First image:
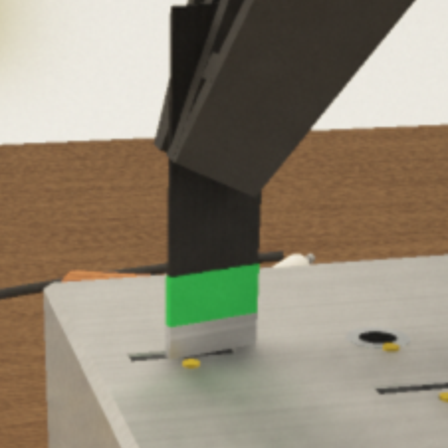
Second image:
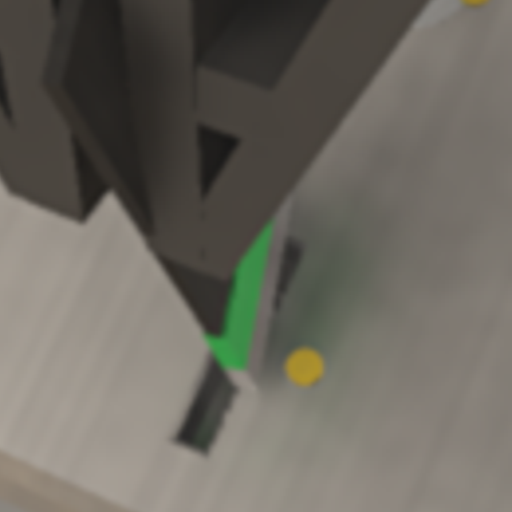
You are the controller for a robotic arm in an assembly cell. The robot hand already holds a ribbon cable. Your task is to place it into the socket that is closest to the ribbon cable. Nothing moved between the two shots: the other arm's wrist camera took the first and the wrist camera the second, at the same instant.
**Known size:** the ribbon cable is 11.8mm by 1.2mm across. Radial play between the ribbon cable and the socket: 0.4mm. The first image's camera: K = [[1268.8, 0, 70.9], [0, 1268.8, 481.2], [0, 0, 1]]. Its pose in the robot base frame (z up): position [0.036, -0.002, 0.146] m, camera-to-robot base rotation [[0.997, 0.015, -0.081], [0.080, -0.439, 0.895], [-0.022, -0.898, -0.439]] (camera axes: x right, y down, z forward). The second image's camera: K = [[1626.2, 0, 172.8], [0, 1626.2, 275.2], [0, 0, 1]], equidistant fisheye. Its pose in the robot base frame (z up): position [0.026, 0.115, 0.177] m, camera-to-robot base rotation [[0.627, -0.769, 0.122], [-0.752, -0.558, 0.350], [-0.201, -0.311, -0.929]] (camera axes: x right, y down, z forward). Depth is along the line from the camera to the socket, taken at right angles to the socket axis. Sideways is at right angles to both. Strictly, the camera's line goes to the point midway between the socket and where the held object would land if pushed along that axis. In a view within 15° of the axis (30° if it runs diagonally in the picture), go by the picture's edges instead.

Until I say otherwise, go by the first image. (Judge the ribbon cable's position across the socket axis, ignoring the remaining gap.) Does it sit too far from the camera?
Yes.
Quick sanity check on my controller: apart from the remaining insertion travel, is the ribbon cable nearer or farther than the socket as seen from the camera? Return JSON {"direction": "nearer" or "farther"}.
{"direction": "farther"}
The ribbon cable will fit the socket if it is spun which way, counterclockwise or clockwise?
clockwise
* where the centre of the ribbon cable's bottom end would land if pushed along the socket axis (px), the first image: [211, 351]
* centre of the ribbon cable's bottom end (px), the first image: [211, 350]
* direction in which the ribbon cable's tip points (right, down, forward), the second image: [0.20, 0.31, 0.93]
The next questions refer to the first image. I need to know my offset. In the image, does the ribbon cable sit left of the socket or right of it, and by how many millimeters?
Right of it, 3 mm
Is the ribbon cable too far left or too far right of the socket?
right
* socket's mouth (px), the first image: [182, 353]
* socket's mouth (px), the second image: [238, 341]
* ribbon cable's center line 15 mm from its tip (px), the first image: [214, 227]
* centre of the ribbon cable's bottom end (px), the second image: [265, 285]
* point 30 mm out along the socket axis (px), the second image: [108, 124]
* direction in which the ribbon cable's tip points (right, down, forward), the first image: [0.02, 0.90, 0.44]
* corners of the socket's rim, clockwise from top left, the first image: [129, 354], [231, 346], [236, 352], [133, 360]
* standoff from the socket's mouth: 0 mm
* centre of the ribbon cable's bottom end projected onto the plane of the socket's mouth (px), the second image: [266, 286]
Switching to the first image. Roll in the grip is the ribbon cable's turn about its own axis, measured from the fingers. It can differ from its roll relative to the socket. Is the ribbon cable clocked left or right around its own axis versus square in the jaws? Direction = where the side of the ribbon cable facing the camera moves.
right
